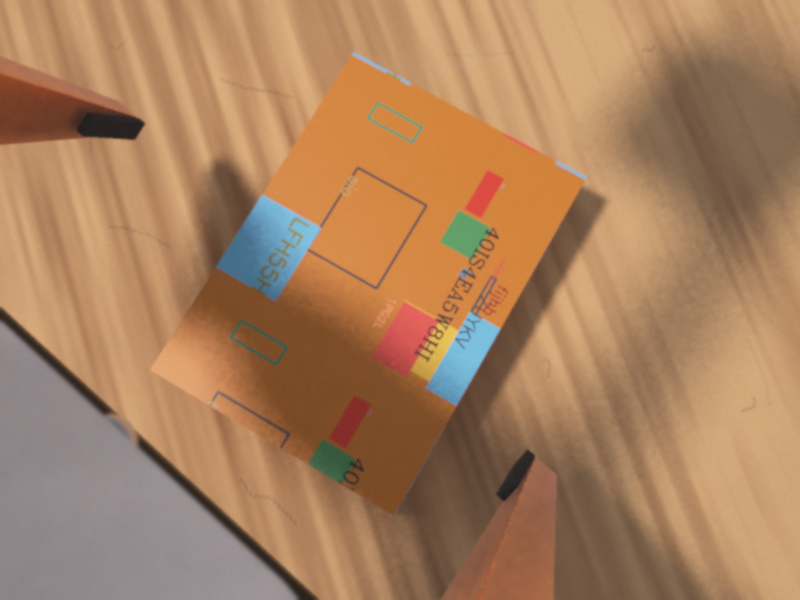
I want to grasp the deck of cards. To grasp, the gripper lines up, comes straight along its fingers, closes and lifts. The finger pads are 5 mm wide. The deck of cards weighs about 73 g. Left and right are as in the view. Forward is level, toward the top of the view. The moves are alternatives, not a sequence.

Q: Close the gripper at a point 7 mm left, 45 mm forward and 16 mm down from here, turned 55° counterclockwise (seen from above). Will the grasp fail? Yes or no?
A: Yes

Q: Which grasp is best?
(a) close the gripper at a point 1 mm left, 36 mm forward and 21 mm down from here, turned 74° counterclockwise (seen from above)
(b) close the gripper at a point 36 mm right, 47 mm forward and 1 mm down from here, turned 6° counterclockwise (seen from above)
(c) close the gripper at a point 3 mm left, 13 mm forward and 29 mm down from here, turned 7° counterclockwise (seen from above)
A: (c)

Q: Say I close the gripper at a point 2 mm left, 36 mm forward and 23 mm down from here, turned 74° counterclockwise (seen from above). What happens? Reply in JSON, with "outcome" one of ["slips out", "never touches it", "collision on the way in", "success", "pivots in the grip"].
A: {"outcome": "slips out"}

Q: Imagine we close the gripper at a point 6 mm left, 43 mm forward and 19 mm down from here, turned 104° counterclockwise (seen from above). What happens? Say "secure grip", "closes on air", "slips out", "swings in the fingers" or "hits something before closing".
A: hits something before closing

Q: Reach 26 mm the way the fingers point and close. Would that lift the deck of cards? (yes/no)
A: yes

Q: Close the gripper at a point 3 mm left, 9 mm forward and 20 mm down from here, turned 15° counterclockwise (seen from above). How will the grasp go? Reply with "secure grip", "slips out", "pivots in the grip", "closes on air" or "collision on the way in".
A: secure grip
